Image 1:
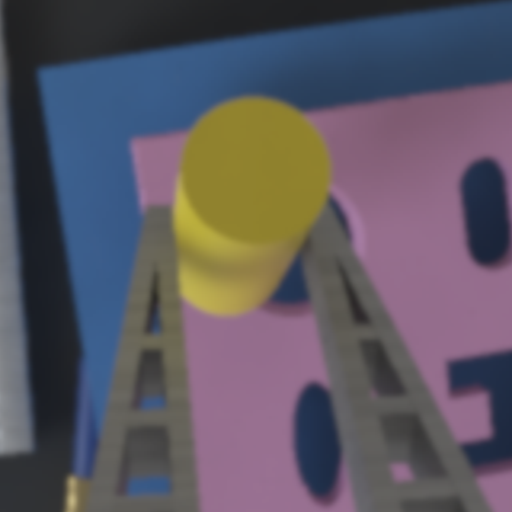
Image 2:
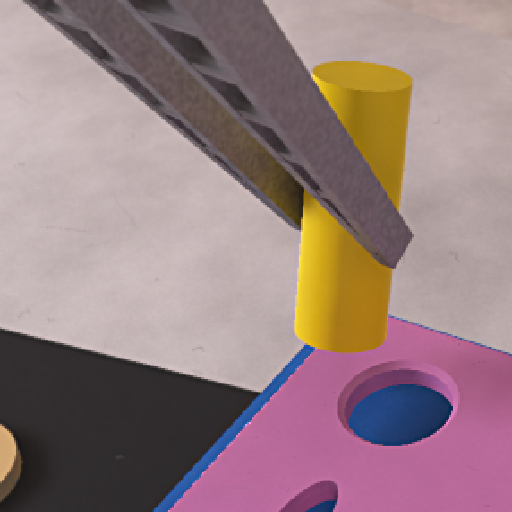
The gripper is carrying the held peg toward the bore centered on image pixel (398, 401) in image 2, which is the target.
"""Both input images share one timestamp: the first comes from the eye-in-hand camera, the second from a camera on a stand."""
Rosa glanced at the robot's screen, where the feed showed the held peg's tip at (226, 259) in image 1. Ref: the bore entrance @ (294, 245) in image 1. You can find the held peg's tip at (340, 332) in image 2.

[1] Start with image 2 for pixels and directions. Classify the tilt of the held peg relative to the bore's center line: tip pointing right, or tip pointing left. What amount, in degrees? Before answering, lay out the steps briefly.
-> Tip at (340, 332)
50 mm back along its center line: (362, 76)
If it were straight, that would be at (298, 108)
The difference has a component of 69.8 px right
At about 5.78 px/mm, that's 69.8 / 5.78 = 12.1 mm
Its rear end leans asin(12.1 / 50) = 14° that way, so its tip points left
=> left, 14°

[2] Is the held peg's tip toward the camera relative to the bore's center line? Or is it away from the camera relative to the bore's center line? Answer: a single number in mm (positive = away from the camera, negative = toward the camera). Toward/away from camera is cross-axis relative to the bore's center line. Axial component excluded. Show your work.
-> Tip at (340, 332), bore at (398, 401)
Gap along the axis ≈ 12.4 mm
Pushed straight in, it lands at (349, 379)
Its miss has a component of 30.5 px away from the camera
Scale that way ≈ 3.43 px/mm
Offset = 30.5 / 3.43 = 8.9 mm
=> 8.9

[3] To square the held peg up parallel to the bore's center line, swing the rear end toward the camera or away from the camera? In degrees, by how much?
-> toward, 14°
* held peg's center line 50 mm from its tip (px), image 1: (256, 170)
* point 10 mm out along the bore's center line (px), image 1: (303, 253)
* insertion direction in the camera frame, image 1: [0.02, -0.11, 0.99]
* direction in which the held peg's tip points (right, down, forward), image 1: [0.03, 0.23, 0.97]
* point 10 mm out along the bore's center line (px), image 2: (392, 363)
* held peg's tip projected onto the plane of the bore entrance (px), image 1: (220, 249)
